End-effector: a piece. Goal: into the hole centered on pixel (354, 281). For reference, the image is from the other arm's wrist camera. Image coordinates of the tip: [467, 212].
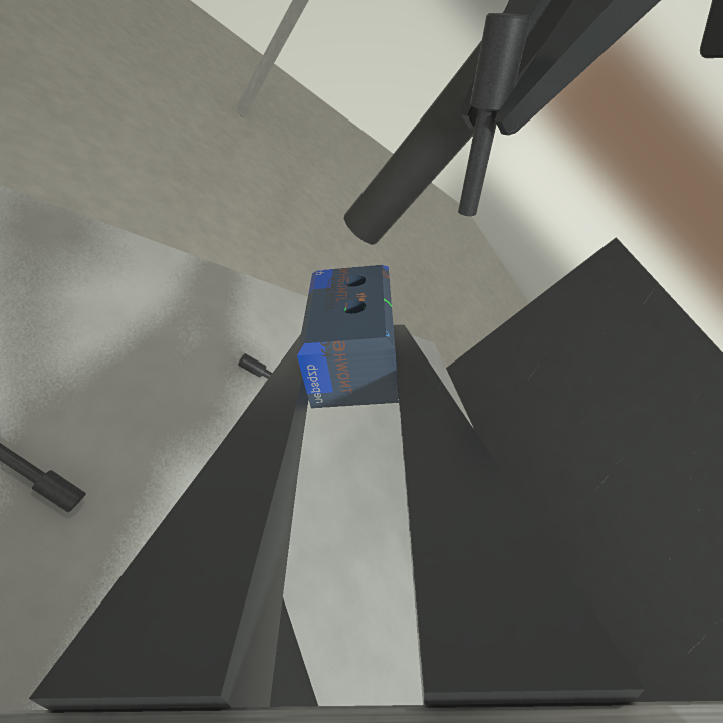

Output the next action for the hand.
Tilt the piece's rear end 8.3° left, pivoting on its tip. Shift the piece 39.1 mm left and 21.3 mm to the near side. Then slide it straight in.
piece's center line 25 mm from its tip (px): [483, 133]
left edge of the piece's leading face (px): [457, 211]
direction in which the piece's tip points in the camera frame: [-0.04, 0.74, 0.67]
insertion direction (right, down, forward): [0.10, 0.75, 0.66]
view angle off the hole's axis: 59.5°
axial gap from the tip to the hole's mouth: 12.4 mm
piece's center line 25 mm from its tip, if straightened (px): [472, 133]
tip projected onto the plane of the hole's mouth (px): [465, 245]
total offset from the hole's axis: 44.5 mm
